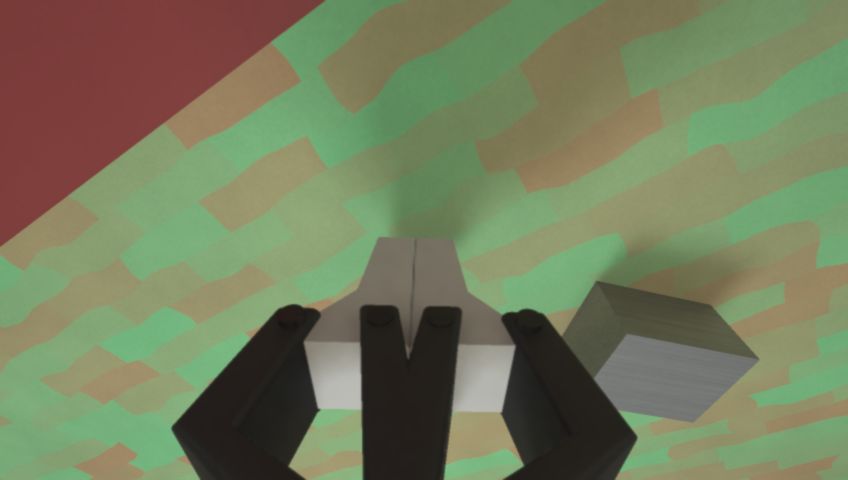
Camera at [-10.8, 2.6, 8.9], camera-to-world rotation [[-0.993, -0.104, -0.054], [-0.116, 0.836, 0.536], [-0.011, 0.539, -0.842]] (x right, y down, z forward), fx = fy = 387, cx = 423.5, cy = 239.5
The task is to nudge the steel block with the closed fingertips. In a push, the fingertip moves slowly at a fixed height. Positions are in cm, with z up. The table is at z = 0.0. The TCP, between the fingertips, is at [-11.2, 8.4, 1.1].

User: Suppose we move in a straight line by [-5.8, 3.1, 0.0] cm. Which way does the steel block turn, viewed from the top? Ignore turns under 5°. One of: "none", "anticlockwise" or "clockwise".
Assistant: anticlockwise

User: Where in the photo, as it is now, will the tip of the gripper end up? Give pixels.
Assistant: [594, 368]
